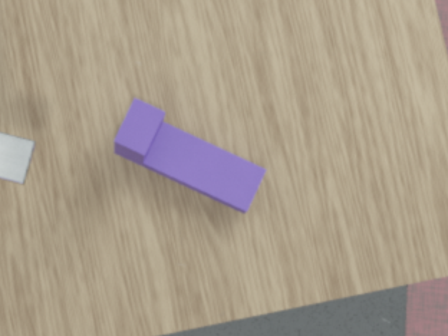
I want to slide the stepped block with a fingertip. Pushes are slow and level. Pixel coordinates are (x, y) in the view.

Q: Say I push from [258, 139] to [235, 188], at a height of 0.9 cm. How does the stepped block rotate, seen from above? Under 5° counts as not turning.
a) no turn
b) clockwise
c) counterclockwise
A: b
